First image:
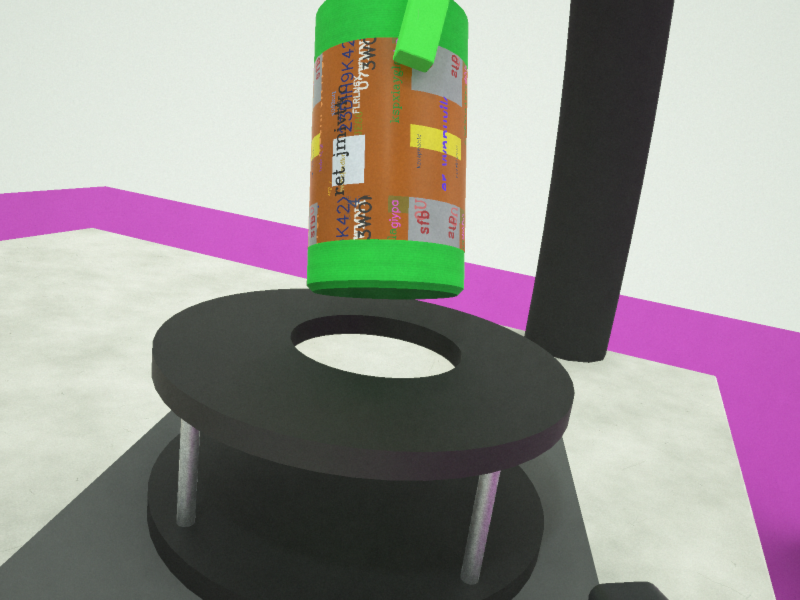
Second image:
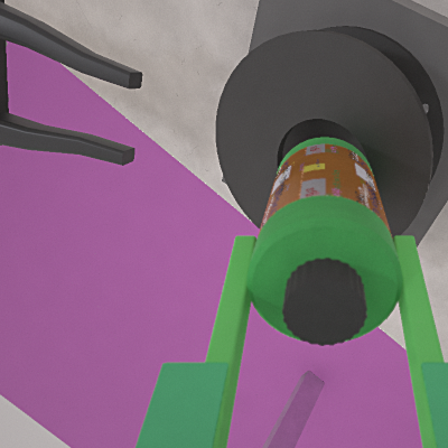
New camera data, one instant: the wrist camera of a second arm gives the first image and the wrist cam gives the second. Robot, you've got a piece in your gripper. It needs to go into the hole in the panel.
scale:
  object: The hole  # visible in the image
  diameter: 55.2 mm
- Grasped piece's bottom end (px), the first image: [385, 294]
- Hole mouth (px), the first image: [377, 342]
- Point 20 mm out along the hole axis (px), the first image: [385, 283]
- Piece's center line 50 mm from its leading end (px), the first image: [389, 144]
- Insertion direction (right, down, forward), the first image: [-0.13, 0.95, 0.27]
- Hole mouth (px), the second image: [321, 169]
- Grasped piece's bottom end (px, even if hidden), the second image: [324, 185]
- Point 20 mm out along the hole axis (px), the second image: [307, 182]
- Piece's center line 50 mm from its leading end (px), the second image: [324, 229]
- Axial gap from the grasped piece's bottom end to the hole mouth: 14 mm
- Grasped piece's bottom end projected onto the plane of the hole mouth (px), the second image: [333, 175]
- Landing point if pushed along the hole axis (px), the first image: [379, 334]

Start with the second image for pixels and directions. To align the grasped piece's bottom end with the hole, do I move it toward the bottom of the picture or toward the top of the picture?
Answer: Up

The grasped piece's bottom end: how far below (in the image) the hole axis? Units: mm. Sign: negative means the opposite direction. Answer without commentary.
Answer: 2

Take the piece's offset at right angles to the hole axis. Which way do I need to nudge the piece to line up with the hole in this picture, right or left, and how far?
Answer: Left, 7 mm

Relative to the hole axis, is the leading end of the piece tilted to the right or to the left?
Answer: Left

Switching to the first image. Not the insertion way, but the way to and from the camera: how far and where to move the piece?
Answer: 8 mm closer to the camera

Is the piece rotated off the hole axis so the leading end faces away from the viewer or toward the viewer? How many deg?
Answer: Toward, 20°

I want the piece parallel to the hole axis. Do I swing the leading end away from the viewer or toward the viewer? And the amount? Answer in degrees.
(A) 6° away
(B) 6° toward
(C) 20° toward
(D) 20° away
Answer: D

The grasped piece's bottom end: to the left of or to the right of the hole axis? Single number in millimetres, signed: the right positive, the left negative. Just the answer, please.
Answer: 1
